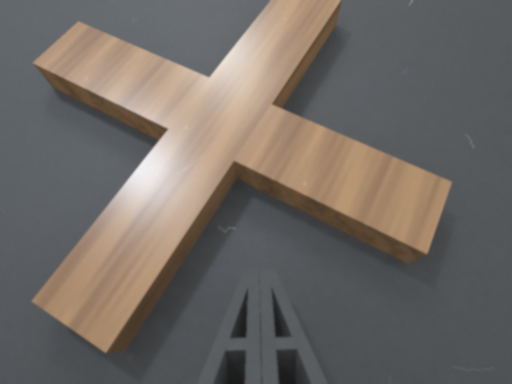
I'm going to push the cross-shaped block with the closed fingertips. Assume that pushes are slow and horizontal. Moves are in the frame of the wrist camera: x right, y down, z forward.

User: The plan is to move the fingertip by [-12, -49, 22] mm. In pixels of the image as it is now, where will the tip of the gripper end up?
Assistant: [224, 132]

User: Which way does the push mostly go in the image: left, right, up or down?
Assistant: up

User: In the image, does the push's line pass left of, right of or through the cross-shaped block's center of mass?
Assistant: Through it

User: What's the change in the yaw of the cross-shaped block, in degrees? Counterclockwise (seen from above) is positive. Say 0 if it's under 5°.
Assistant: 0
